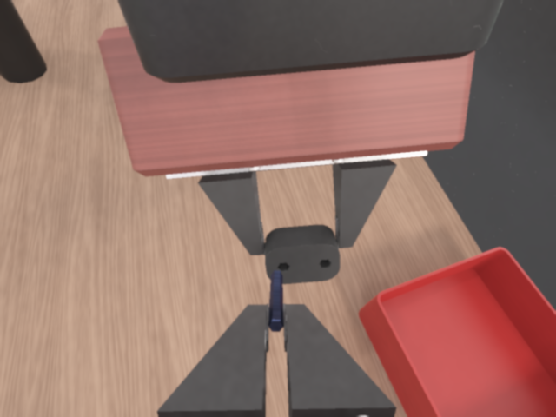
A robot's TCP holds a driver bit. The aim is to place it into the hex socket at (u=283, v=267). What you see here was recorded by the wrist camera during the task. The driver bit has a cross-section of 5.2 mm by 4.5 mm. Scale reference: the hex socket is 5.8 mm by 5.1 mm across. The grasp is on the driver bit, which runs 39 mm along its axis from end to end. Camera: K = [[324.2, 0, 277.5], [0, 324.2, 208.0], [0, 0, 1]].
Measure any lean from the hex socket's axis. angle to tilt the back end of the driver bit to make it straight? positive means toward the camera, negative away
-19°
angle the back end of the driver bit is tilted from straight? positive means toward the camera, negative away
+19°
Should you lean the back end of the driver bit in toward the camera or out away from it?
away
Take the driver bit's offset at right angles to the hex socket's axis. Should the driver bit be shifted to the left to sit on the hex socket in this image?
No
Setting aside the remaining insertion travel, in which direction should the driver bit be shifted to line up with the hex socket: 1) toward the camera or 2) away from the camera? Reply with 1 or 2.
2
